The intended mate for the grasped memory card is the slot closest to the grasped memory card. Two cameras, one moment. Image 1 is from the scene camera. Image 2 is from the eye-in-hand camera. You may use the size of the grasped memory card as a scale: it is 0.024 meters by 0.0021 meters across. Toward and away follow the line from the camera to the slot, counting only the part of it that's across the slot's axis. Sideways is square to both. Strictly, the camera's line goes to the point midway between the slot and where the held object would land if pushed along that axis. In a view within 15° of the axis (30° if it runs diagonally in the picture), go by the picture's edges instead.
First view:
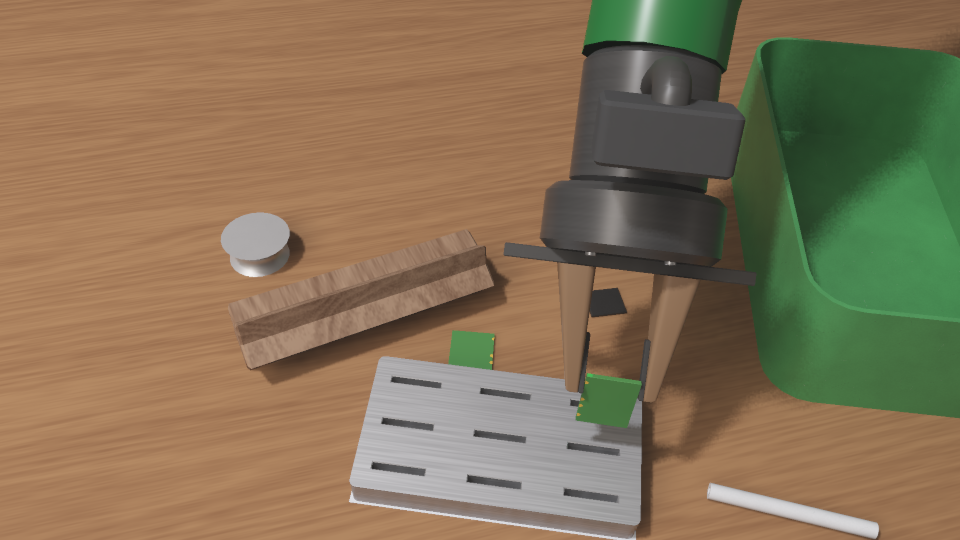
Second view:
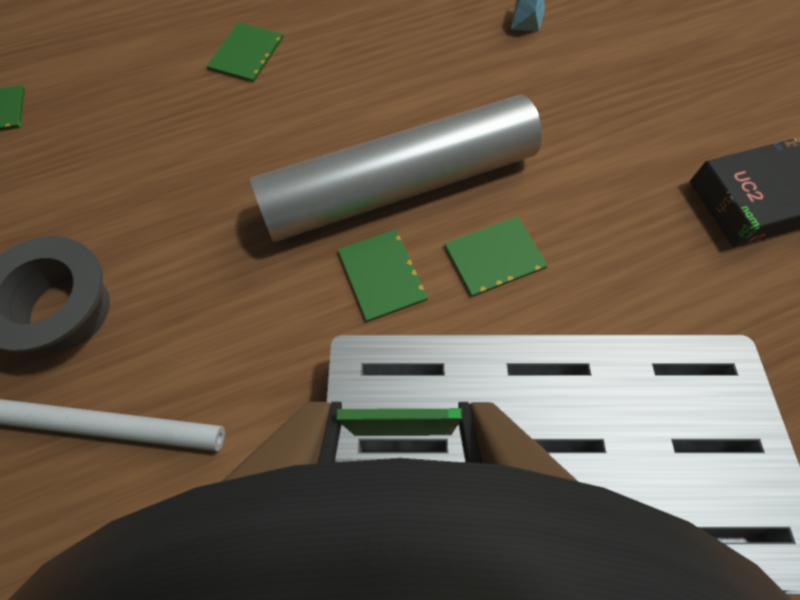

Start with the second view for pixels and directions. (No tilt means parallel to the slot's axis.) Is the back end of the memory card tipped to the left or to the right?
left

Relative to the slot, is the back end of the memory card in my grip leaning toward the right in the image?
No

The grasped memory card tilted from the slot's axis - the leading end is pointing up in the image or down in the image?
up

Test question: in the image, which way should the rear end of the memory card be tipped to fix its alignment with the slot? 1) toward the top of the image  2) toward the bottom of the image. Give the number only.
1

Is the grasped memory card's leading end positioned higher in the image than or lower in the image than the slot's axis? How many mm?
lower, 2 mm

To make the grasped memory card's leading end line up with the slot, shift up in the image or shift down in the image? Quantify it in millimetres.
up, 2 mm

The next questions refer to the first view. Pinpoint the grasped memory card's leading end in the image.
[601, 422]

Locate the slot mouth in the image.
[593, 448]

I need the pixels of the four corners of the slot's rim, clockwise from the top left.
[567, 441], [620, 448], [619, 455], [567, 448]

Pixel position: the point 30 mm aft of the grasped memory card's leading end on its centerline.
[613, 381]

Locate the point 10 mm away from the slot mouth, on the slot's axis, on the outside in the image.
[596, 439]

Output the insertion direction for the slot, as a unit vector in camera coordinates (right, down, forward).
[-0.03, 0.62, 0.79]

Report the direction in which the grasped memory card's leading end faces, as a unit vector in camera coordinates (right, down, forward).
[-0.08, 0.73, 0.68]

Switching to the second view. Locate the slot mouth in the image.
[402, 445]

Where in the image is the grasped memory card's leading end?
[402, 431]

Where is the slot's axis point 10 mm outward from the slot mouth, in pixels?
[403, 436]

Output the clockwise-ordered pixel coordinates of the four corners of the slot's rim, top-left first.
[359, 440], [446, 440], [446, 451], [359, 451]

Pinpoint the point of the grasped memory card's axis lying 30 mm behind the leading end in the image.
[399, 415]

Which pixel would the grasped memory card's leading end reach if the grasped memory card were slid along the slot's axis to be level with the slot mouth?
[402, 453]

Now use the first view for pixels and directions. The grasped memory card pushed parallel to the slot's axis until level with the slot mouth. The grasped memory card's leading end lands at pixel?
[594, 444]

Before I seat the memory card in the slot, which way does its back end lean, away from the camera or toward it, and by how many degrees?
Away from the camera, by 9 degrees.
